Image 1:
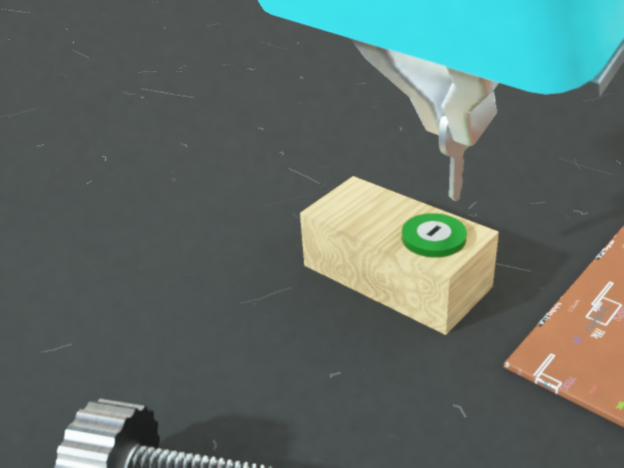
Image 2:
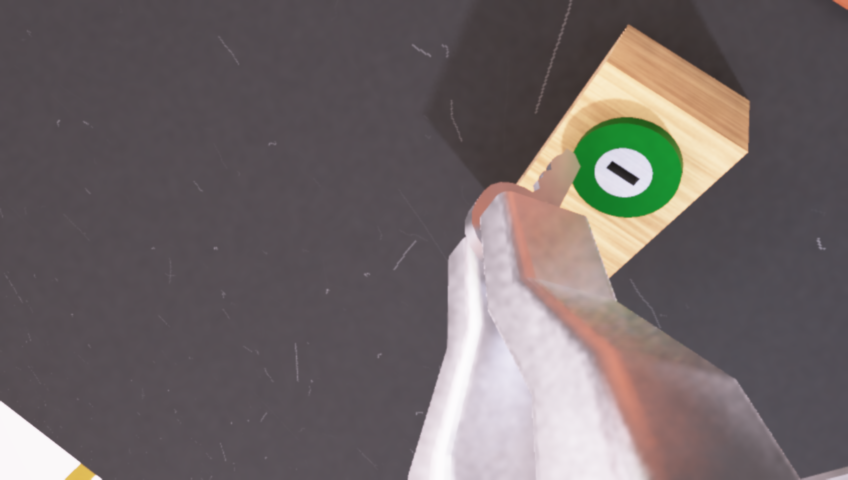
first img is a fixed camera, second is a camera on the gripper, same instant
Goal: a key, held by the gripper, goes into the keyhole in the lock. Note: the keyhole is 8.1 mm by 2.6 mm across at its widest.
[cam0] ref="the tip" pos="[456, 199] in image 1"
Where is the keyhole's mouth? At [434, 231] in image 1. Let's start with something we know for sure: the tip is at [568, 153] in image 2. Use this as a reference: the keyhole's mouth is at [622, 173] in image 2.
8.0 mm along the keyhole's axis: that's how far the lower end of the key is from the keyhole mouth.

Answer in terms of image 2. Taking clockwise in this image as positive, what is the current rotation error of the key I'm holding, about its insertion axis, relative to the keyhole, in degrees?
+3°

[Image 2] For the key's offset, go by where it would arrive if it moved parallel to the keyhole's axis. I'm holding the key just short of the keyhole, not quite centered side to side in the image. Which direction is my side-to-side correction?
Rightward.

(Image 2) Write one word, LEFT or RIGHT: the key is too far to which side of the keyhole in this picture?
LEFT

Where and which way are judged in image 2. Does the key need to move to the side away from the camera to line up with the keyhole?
Yes

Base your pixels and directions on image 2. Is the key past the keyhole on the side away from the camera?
No
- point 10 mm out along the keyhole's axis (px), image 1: [435, 210]
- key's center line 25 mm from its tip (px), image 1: [458, 144]
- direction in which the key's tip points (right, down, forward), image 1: [0.08, 0.82, 0.57]
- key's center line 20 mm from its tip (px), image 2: [543, 199]
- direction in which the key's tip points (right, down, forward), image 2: [0.44, -0.59, 0.68]
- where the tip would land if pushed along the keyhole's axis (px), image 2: [576, 138]
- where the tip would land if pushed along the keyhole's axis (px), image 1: [454, 215]
